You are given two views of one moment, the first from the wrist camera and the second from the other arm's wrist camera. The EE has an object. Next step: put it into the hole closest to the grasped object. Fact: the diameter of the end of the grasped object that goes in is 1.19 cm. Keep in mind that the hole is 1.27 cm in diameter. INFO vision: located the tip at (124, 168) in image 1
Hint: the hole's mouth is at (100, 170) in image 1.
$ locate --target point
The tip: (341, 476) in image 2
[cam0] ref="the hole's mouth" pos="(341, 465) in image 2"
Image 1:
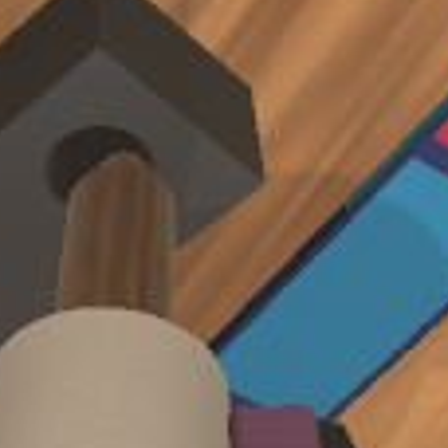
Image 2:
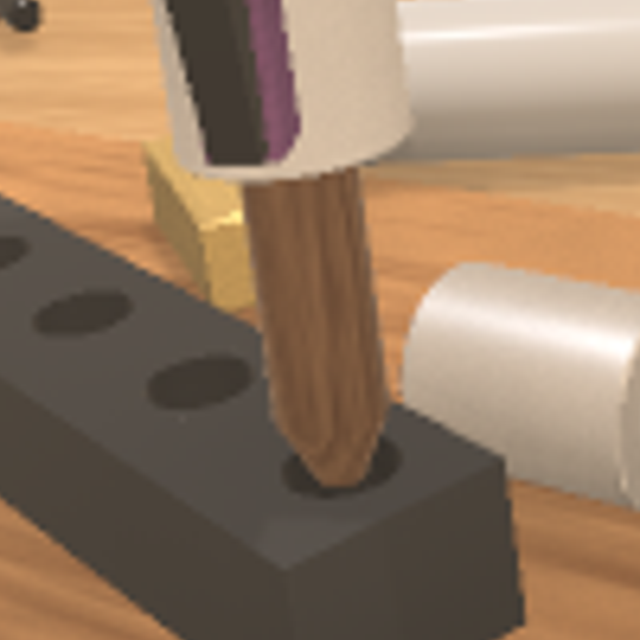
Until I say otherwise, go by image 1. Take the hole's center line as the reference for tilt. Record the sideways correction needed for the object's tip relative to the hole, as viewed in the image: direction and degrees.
Left, 4°

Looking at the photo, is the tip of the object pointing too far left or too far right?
It's pointing too far right.

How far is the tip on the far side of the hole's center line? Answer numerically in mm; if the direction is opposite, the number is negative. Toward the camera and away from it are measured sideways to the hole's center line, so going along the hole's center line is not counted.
-0.5

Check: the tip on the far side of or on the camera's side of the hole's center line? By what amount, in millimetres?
camera's side, 0.5 mm
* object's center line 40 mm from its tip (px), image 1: (104, 430)
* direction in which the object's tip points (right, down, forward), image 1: [0.05, -0.64, 0.76]
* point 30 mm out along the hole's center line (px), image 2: (298, 193)
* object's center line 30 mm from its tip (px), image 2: (301, 193)
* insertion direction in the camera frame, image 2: [0.14, 0.96, 0.26]
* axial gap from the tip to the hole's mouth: 0.3 mm
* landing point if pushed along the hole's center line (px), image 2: (341, 478)
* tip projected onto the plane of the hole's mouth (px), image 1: (124, 166)

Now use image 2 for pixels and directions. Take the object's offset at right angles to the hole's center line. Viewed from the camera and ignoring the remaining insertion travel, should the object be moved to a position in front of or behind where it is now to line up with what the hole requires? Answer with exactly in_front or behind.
behind
